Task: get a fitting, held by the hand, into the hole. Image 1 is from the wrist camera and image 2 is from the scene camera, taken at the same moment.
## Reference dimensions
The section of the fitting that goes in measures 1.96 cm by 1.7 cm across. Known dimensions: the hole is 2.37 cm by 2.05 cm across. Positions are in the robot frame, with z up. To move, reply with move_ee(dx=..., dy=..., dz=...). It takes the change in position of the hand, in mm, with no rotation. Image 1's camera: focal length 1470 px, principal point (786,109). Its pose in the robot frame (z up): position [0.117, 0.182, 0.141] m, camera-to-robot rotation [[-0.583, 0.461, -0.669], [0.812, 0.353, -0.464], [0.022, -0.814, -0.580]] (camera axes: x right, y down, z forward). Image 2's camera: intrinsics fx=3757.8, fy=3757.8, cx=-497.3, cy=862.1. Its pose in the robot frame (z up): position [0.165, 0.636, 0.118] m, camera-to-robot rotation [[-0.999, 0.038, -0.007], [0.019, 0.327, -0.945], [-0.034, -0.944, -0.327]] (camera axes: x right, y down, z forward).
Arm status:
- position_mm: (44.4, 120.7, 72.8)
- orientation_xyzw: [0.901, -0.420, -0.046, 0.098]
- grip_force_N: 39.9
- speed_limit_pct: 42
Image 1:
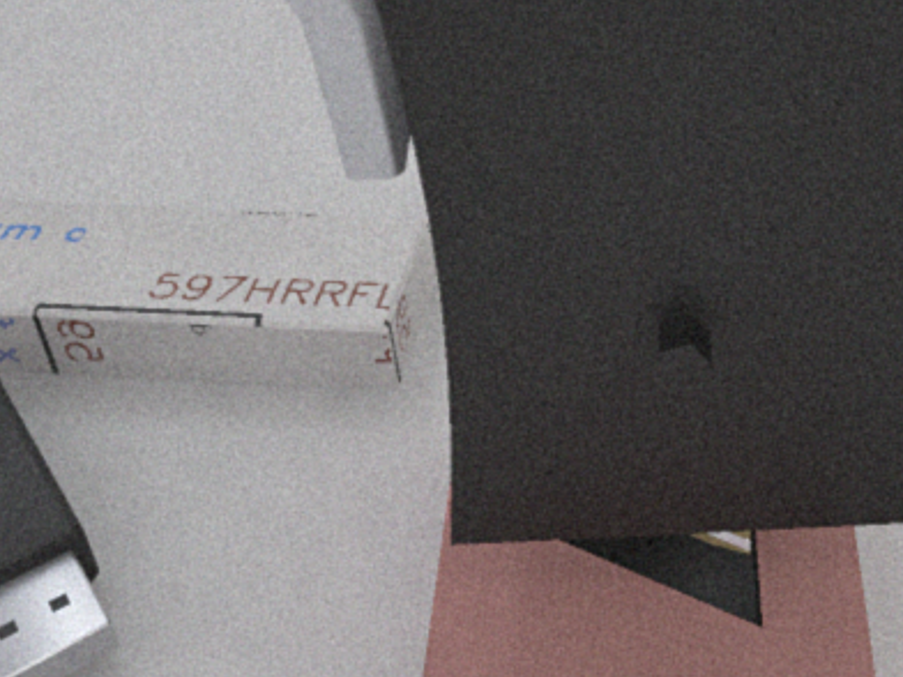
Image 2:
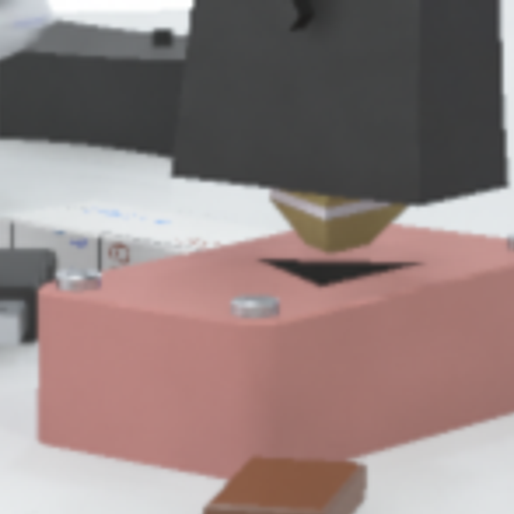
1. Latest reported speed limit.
42%
